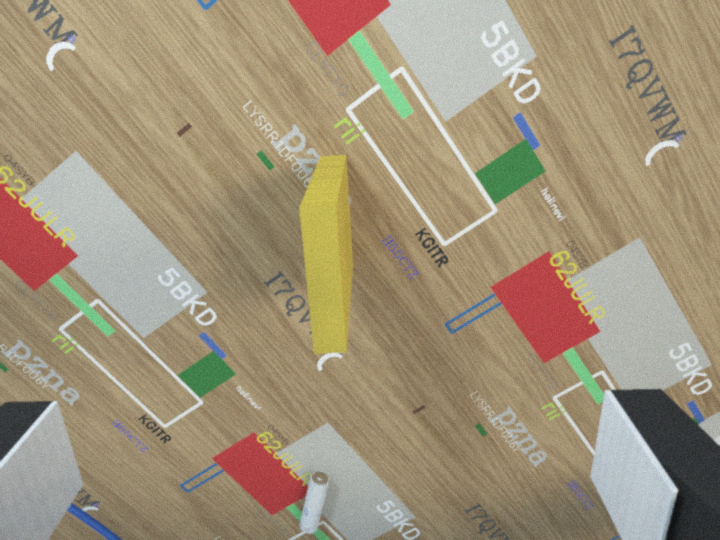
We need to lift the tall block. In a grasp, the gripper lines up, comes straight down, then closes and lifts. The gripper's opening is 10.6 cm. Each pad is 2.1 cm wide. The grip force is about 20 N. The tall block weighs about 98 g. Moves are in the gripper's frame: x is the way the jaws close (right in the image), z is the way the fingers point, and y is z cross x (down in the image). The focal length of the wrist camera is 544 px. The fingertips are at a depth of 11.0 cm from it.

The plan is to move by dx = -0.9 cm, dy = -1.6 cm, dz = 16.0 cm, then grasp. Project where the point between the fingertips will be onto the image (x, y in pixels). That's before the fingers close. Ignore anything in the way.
(332, 174)

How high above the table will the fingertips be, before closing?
7.0 cm

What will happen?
It's held firmly, and lifts cleanly.
